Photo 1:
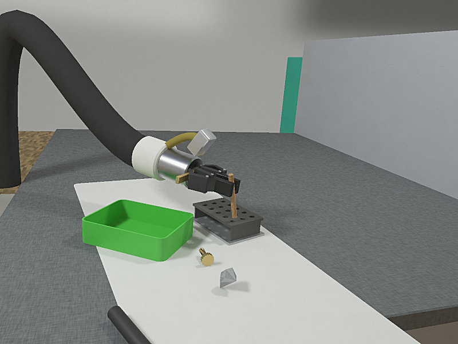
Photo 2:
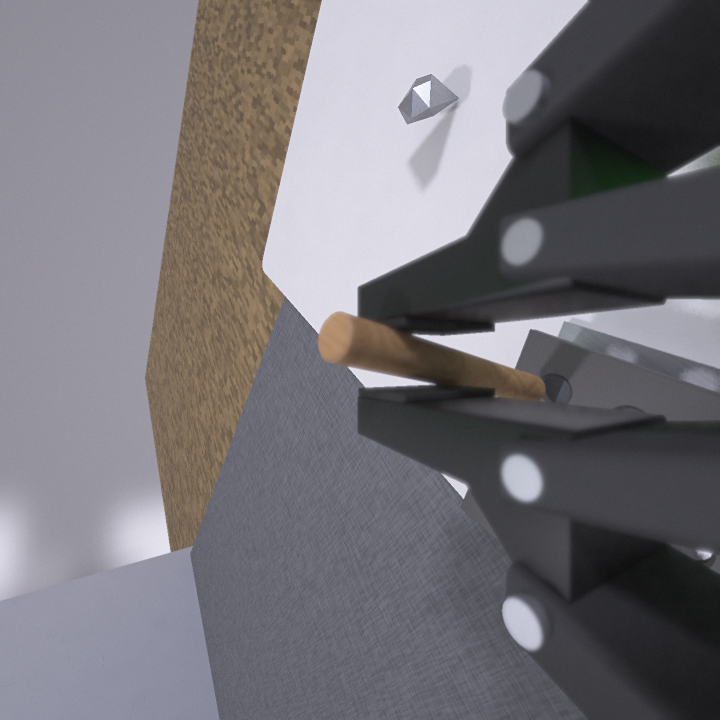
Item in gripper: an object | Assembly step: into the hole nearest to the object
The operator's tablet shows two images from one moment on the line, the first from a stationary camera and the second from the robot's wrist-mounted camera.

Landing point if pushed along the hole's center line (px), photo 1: x=234, y=221

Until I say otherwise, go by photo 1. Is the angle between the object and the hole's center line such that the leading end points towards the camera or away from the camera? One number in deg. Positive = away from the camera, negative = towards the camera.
6

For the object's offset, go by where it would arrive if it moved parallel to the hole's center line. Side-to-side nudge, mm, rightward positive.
-2.2 mm

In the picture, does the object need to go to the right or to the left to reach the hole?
It needs to go to the left.
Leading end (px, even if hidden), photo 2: x=531, y=389

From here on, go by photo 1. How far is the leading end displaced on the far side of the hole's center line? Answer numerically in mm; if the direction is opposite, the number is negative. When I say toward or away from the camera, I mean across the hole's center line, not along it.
-2.0

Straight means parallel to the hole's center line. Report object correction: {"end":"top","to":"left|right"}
{"end":"top","to":"right"}
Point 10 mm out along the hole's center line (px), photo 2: x=537, y=392
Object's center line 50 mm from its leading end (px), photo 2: x=433, y=363
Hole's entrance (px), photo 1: x=233, y=220
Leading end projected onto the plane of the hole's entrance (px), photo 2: x=543, y=388
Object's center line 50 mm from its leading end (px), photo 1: x=232, y=189
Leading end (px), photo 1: x=234, y=217
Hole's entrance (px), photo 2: x=553, y=391

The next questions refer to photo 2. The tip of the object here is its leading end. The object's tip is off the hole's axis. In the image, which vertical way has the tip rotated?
Down

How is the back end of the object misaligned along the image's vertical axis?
Tilted up
